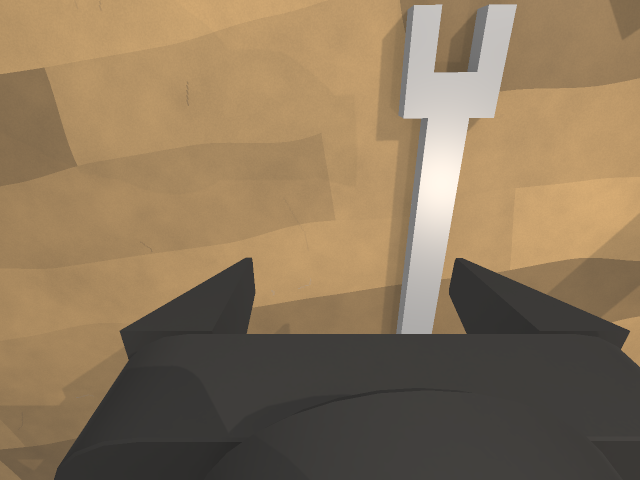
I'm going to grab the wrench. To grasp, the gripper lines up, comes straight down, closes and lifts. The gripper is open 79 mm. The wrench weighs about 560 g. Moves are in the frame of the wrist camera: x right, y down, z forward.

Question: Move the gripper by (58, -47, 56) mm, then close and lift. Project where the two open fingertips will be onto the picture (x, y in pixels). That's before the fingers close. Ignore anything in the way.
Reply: (376, 180) and (516, 181)

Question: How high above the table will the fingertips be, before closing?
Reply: 7 mm

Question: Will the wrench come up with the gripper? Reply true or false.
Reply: true

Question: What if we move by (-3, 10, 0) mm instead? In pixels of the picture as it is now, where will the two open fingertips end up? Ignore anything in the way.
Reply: (246, 299) and (444, 299)

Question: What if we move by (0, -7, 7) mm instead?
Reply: (257, 256) and (444, 256)
